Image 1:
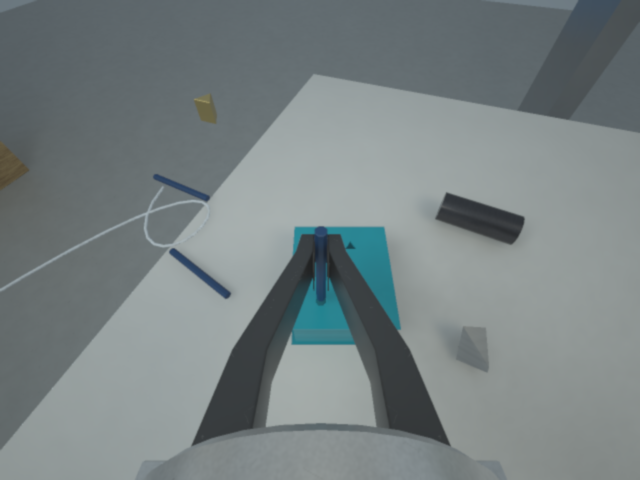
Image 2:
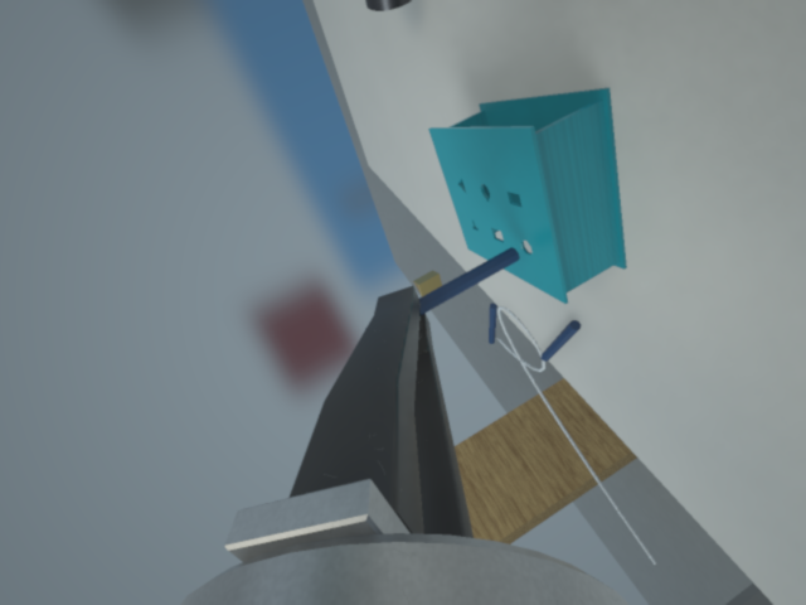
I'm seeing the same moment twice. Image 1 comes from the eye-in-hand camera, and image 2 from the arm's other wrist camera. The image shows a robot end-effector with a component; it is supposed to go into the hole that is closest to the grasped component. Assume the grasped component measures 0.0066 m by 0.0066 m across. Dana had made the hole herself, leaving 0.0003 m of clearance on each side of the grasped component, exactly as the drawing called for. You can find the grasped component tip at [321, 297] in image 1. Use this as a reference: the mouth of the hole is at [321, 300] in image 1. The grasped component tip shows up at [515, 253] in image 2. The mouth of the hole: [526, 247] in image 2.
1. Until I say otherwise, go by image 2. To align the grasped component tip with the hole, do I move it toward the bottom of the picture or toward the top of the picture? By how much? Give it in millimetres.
0 mm
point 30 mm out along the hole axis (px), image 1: [321, 281]
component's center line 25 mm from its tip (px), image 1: [321, 280]
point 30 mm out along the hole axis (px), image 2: [471, 278]
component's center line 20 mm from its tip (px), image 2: [478, 274]
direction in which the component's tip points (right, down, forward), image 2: [0.87, -0.48, 0.13]
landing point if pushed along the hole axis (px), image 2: [526, 247]
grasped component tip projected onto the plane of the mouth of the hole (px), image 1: [321, 300]
